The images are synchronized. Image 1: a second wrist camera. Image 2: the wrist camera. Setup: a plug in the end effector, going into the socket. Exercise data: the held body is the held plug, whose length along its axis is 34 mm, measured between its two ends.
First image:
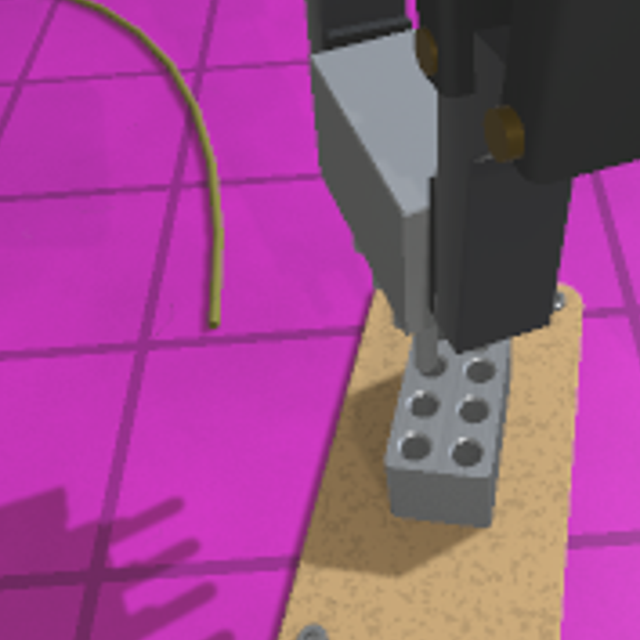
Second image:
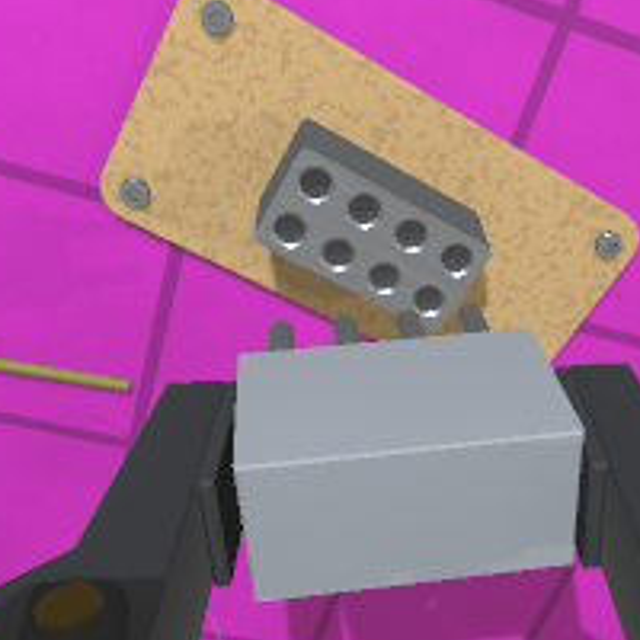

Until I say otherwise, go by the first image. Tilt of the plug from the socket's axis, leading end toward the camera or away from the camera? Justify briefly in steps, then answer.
Leading end at [418, 293]
30 mm back along its center line: [415, 137]
If it were straight, that would be at [404, 131]
The difference has a component of 6.3 px toward the camera
At about 4.8 px/mm, that's 6.3 / 4.8 = 1.3 mm
Its rear end leans asin(1.3 / 30) = 2° that way, so its leading end points away from the camera
Final answer: away

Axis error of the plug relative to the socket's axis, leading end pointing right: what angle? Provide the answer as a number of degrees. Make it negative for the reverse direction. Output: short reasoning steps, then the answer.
Leading end at [418, 293]
30 mm back along its center line: [415, 137]
If it were straight, that would be at [404, 131]
The difference has a component of 10.7 px right
At about 7.84 px/mm, that's 10.7 / 7.84 = 1.4 mm
Its rear end leans asin(1.4 / 30) = 3° that way, so its leading end points left
Final answer: -3

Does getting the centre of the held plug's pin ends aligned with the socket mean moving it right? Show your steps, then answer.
Leading end at [418, 293], socket at [452, 386]
Gap along the axis ≈ 23.2 mm
Pushed straight in, it lands at [426, 392]
Its miss has a component of 26.1 px left
Scale that way ≈ 6.18 px/mm
Offset = 26.1 / 6.18 = 4.2 mm
Final answer: yes

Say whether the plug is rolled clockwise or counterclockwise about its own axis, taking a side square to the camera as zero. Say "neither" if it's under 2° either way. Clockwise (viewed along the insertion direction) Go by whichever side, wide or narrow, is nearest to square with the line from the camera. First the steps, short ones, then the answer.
Across its leading end, its midline runs from [384, 304] to [451, 282]
Square to the camera, that would run from [381, 293] to [454, 292]
So it's rolled about 22° counterclockwise
Final answer: counterclockwise

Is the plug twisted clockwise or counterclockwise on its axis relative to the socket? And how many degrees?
counterclockwise, 33°

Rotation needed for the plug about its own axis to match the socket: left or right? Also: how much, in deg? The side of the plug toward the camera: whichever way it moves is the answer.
left, 33°
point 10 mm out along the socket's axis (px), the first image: [449, 346]
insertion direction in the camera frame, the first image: [0.06, 0.76, 0.65]
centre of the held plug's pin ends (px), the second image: [378, 350]
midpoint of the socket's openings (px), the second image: [374, 245]
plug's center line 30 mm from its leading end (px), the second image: [409, 492]
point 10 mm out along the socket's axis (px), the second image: [377, 275]
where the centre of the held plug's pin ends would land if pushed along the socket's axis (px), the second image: [370, 271]

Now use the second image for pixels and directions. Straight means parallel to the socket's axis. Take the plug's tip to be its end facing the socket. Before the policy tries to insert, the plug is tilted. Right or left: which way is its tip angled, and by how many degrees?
Left, 3 degrees
